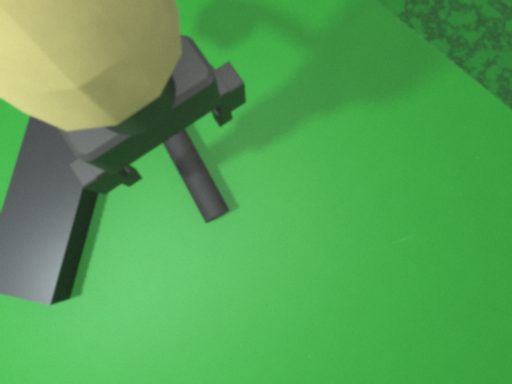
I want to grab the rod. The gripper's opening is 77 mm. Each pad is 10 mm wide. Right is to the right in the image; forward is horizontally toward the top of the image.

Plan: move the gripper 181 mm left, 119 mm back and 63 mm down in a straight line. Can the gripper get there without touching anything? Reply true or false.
false
